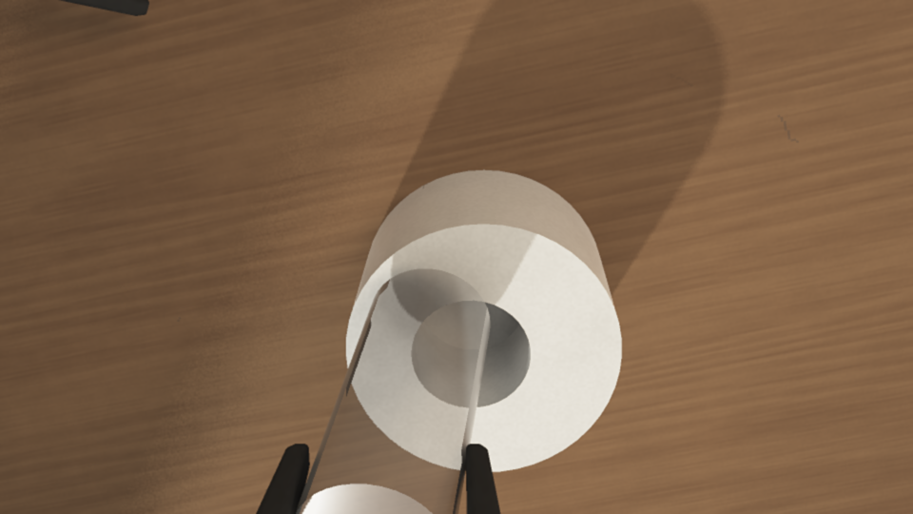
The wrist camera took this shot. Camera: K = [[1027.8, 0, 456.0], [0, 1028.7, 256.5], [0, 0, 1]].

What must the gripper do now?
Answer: Tilt the held item's back end 5° right and 9° toward the camera, pivoting on its leading end. Shift the held item 8 mm right and 9 mm away from the camera. Then push it straight in.
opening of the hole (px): [471, 355]
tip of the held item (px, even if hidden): [430, 317]
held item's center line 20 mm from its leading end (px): [412, 387]
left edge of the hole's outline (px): [411, 351]
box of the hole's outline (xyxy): [411, 300, 530, 407]
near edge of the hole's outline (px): [475, 300]
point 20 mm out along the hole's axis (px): [469, 410]
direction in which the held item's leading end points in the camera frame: [0.12, -0.49, 0.86]
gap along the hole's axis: 5 mm
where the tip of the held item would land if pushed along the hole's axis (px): [432, 305]
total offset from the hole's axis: 12 mm
